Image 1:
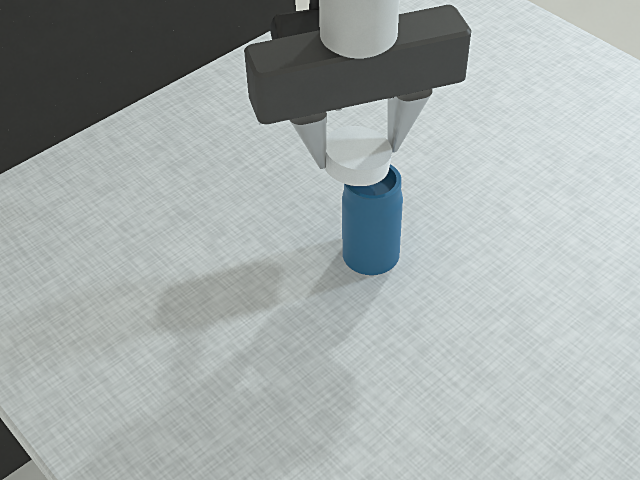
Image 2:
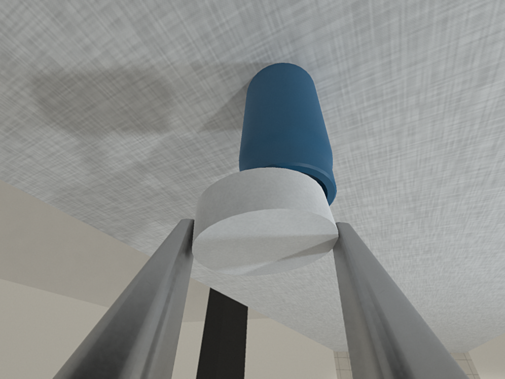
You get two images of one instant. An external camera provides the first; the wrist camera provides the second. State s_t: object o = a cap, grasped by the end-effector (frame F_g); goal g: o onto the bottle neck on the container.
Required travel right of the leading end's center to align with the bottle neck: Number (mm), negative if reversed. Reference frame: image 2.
+10.0

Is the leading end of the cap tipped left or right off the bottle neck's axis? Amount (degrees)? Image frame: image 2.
7° left

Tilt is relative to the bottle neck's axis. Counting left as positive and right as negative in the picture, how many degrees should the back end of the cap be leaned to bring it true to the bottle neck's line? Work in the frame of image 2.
7°

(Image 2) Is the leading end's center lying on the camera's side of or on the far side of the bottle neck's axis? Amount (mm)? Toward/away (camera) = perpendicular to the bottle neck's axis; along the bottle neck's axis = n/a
7.2 mm to the camera's side
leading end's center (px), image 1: (355, 163)
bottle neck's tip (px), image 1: (372, 178)
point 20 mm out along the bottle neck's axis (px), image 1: (373, 157)
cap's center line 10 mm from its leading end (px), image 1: (357, 152)
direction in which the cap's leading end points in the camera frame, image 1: [-0.10, 0.70, 0.71]
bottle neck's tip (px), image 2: (286, 198)
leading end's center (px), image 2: (260, 212)
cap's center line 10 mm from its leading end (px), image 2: (264, 237)
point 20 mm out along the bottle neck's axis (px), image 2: (289, 243)
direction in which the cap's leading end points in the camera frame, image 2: [-0.09, -0.76, 0.64]
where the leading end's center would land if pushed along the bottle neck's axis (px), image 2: (261, 187)
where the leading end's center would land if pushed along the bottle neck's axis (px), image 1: (355, 175)

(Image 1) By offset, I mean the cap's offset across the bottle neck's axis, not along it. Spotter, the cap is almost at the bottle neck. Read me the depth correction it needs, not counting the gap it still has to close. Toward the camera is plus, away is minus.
+2.7 mm

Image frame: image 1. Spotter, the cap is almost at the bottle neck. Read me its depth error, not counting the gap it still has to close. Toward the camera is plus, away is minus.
-2.7 mm
